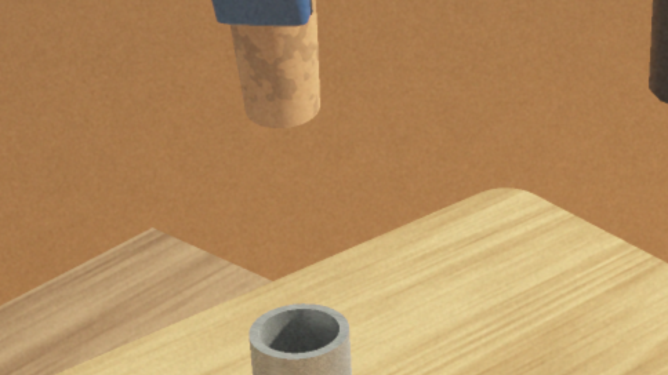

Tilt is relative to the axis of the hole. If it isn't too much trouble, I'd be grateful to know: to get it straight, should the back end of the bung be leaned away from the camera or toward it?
Away
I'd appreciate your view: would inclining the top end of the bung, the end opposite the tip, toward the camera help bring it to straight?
No
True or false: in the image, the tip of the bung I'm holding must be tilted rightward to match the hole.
False
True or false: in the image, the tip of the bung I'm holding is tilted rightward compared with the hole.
True
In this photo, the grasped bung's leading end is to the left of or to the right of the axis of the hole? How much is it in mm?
left, 0.1 mm
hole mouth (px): (299, 330)
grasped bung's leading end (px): (282, 107)
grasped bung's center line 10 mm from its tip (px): (276, 44)
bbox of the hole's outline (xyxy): [258, 308, 339, 353]
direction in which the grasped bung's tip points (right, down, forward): [0.00, 0.80, 0.61]
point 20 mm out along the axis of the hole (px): (290, 211)
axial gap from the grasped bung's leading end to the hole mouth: 36.0 mm
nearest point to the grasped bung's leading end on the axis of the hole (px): (283, 107)
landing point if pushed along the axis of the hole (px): (298, 330)
